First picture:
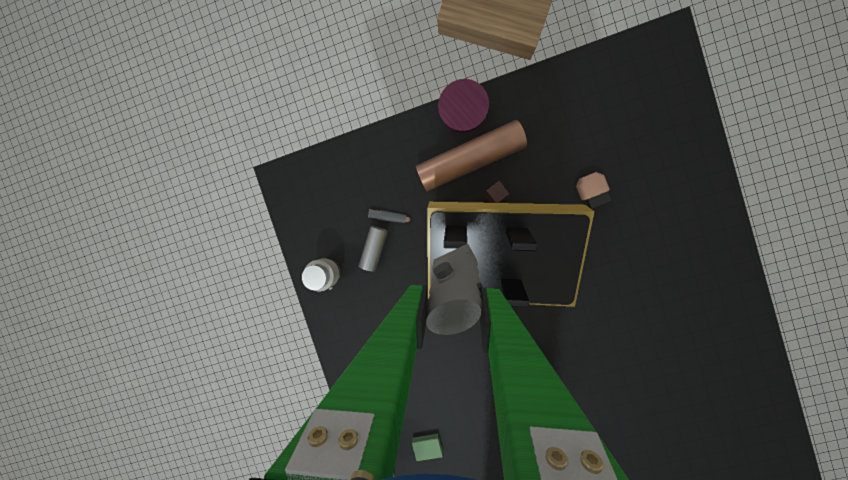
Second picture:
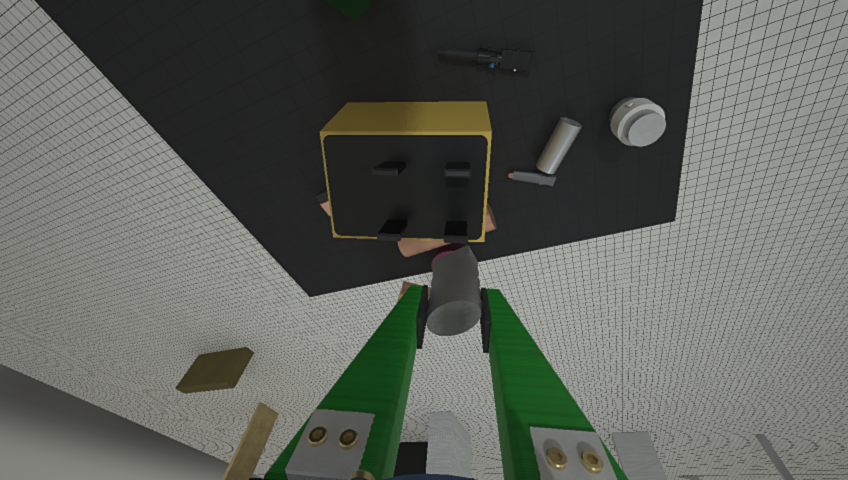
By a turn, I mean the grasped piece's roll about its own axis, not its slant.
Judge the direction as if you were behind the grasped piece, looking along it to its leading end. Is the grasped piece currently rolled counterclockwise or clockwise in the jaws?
Counterclockwise
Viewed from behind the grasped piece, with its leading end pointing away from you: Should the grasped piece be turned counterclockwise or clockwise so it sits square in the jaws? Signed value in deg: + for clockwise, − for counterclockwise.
29
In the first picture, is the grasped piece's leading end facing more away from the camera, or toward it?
Away
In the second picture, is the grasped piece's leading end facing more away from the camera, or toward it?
Away
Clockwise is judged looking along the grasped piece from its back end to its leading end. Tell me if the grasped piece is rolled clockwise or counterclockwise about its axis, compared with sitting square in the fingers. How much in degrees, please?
Counterclockwise, 29°
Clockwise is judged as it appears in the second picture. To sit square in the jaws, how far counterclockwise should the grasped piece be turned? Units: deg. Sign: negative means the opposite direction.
-29
